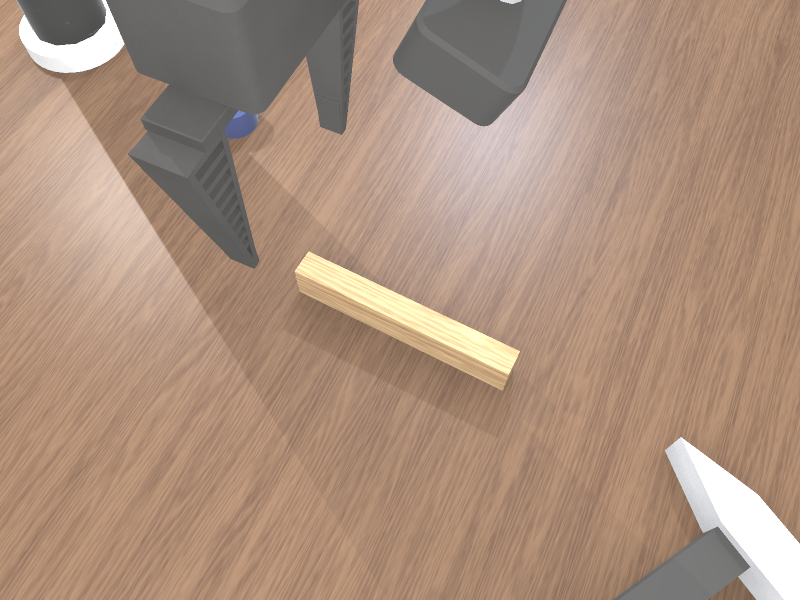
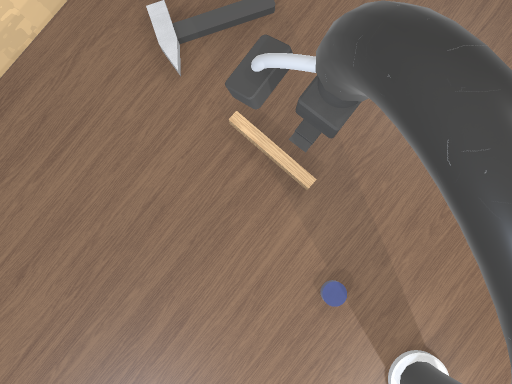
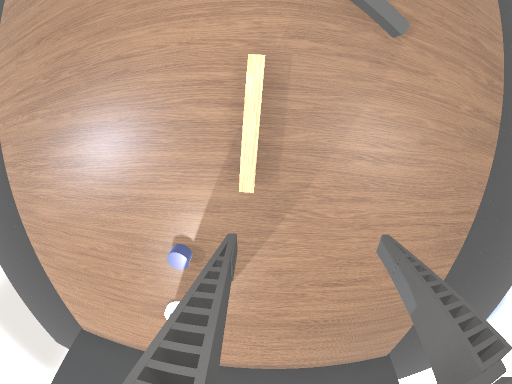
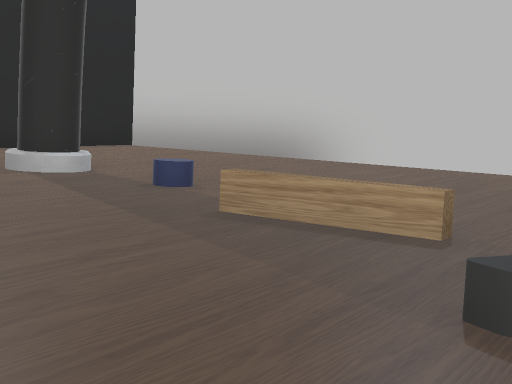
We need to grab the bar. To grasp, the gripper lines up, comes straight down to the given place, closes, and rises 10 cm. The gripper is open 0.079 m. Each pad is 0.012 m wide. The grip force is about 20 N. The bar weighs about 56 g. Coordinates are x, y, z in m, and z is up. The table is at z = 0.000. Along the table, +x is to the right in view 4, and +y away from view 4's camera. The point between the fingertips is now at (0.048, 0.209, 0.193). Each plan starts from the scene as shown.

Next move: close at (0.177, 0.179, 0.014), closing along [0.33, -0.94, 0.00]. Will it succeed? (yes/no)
no

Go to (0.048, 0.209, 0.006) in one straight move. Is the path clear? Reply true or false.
false

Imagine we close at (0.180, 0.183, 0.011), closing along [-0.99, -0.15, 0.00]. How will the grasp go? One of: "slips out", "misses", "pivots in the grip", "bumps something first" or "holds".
slips out

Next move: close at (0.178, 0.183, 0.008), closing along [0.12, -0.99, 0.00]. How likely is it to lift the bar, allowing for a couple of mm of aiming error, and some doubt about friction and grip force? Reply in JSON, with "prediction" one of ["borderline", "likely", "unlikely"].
{"prediction": "unlikely"}

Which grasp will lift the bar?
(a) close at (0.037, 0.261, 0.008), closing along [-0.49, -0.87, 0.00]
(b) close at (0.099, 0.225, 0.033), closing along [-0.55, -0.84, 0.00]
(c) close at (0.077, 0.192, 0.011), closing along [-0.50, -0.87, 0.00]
(a)

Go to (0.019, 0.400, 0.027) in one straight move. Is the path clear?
Yes.
